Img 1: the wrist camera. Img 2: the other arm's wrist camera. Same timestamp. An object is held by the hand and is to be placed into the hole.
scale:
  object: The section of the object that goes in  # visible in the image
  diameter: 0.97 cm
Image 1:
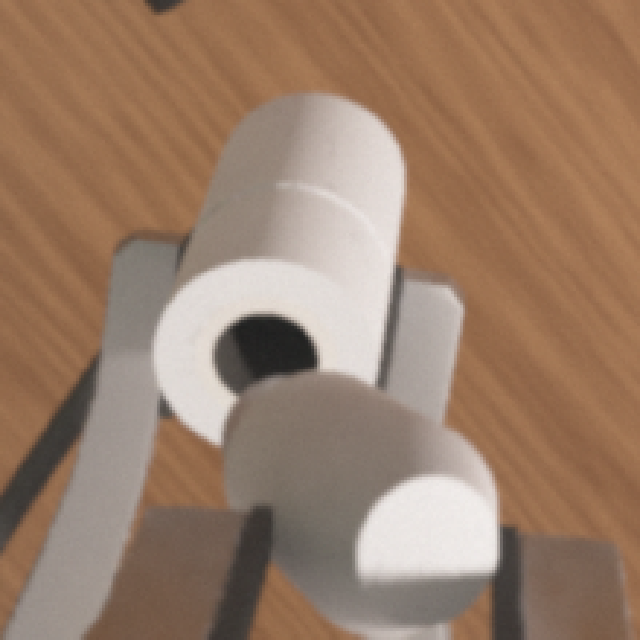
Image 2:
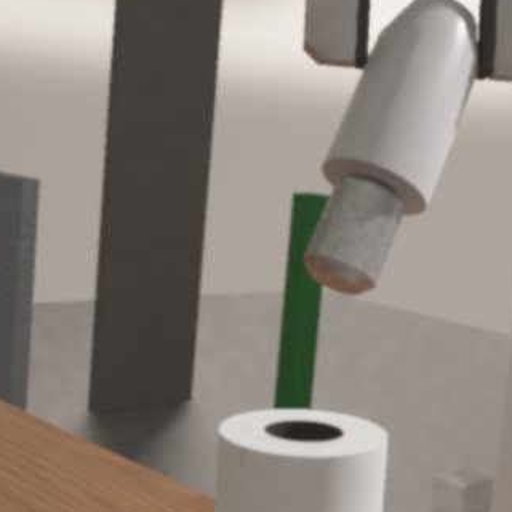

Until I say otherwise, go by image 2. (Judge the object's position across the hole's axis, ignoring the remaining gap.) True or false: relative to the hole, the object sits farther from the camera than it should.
True

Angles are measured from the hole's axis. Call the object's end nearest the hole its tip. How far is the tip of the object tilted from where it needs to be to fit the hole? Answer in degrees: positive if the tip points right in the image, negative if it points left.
-17°

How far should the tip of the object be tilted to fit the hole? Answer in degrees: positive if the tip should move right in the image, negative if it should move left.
+17°

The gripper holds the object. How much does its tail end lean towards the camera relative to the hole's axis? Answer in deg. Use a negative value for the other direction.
-25
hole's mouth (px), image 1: [266, 359]
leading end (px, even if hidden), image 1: [274, 432]
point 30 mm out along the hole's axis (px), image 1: [215, 558]
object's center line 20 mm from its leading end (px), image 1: [338, 481]
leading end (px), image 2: [335, 283]
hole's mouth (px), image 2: [304, 431]
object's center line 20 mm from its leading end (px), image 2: [389, 148]
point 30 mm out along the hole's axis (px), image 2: [320, 189]
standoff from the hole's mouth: 0.018 m
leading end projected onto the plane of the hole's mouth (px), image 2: [325, 423]
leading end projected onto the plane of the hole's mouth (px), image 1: [300, 322]

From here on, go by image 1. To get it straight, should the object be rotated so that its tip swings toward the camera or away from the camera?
Toward the camera

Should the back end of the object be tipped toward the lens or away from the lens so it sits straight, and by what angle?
Away from the lens, 26°

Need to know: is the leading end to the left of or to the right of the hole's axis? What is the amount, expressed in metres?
0.002 m right

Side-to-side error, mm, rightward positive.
2 mm

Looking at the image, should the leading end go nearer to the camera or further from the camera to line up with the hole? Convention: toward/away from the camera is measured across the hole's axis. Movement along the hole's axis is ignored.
further

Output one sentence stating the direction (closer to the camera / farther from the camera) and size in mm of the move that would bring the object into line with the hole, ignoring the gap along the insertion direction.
Move it 5 mm farther from the camera.
